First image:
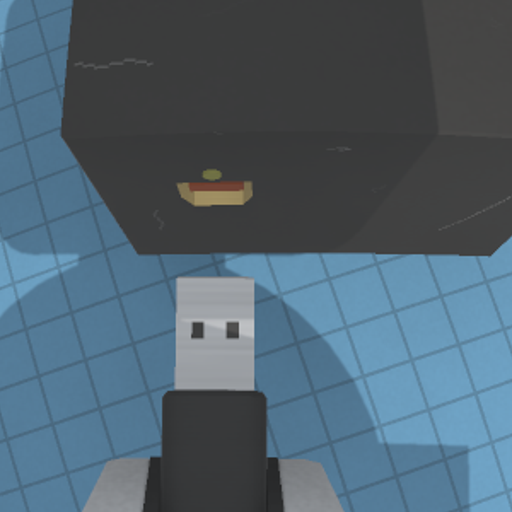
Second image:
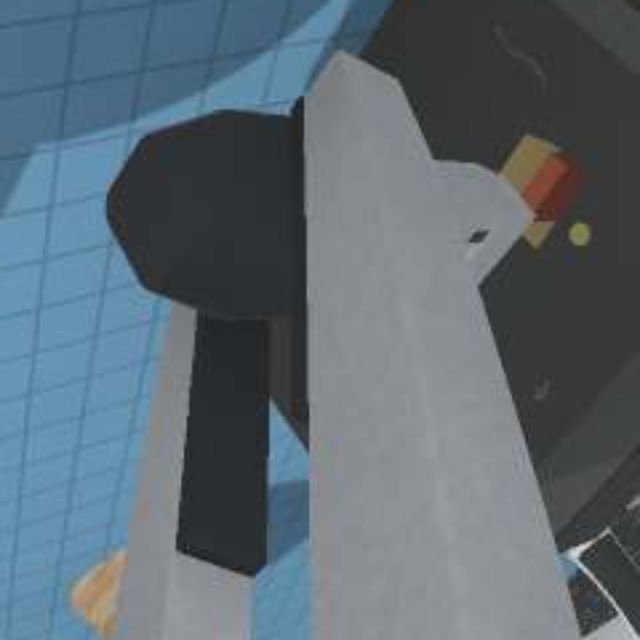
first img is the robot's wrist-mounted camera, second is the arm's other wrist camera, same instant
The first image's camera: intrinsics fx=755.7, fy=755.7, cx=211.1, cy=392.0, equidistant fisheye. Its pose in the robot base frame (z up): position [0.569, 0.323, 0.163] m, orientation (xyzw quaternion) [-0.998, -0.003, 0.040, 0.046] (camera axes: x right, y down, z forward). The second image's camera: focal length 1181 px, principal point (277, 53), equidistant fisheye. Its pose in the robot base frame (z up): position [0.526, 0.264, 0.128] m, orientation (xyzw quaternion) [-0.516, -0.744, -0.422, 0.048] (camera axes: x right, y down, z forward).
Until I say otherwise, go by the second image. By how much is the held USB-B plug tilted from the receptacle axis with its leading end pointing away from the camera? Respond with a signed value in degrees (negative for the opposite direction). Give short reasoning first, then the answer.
If it were straight, the held USB-B plug would be seen about 37° from end-on
It's seen about 37° from end-on
Its rear end leans 37 - 37 = 0°
Answer: 0
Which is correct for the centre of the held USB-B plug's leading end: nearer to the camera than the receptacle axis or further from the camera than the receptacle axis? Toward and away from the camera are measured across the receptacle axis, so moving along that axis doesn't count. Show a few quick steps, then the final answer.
The second image: leading end at (483, 219), receptacle at (534, 186)
The first image: leading end at (215, 284), receptacle at (216, 194)
Let g be the gap along the axis, d the offset away from the second image's camera, and s the offset downward in the second image
s ≈ 3.0 mm
In the second image it looks 4.1 mm out along the axis: 0.56 g + 0.83 d - 0.02 s = 4.1
In the first image it looks 9.7 mm out along the axis: 0.94 g + 0.25 d - 0.24 s = 9.7
Solving: g = 11.9 mm, d = -3.0 mm
Answer: nearer
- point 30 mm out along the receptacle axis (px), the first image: (214, 452)
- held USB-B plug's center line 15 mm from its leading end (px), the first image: (214, 423)
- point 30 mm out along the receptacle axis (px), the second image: (299, 174)
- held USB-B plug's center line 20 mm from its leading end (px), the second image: (309, 216)
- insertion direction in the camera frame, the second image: [0.73, 0.11, 0.68]
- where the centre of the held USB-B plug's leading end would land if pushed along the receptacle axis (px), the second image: (562, 219)
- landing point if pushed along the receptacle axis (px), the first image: (216, 180)
